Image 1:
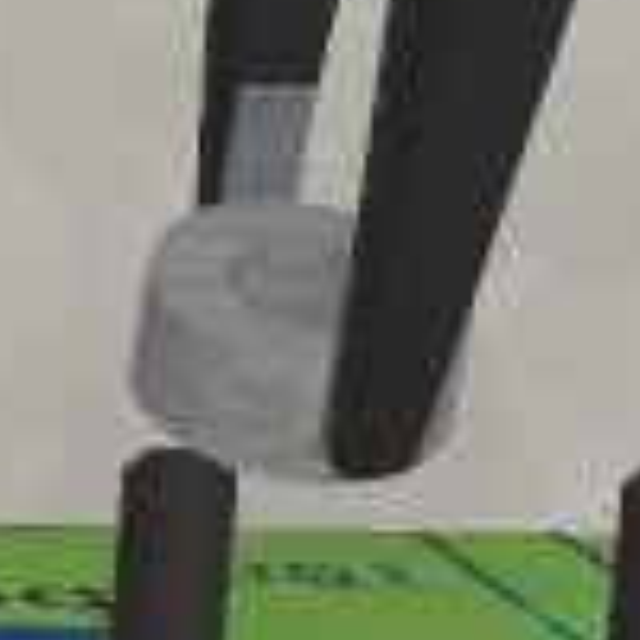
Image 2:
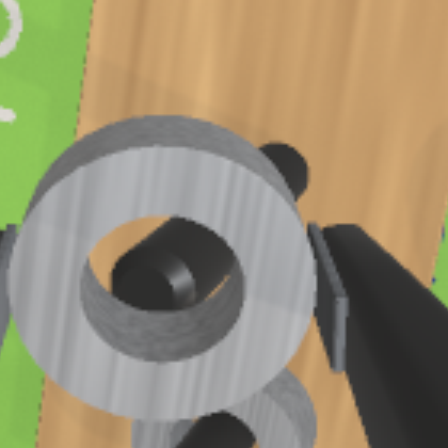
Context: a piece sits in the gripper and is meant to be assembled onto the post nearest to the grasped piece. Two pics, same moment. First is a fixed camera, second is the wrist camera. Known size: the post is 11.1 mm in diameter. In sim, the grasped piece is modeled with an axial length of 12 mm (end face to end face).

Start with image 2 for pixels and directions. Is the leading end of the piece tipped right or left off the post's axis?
Left
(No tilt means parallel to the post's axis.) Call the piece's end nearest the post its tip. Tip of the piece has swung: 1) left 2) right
1
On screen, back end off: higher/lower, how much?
Lower, 3.1°
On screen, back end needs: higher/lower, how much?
Higher, 3.1°
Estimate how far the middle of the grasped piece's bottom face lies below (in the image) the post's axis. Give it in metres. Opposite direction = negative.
-0.0087
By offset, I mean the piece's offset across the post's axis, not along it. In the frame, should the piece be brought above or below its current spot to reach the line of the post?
Below
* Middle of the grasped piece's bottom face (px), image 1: [290, 397]
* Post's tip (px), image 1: [182, 454]
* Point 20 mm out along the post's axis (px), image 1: [198, 246]
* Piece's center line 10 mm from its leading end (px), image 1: [307, 306]
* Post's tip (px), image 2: [146, 294]
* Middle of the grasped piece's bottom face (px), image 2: [162, 246]
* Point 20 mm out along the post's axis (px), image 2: [75, 356]
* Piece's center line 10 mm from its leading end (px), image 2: [162, 281]
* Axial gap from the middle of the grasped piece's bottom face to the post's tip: 0.0065 m
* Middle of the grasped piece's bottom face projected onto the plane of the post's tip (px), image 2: [181, 230]
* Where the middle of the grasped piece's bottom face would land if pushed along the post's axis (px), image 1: [284, 464]
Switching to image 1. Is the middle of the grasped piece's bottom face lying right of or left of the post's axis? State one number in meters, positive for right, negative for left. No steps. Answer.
0.0098
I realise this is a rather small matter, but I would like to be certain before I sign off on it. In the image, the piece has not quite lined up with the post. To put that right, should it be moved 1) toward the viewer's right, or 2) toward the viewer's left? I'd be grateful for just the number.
2
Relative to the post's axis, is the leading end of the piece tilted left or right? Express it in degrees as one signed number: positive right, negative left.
-4.8
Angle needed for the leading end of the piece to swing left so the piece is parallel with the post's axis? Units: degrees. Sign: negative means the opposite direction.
-4.8
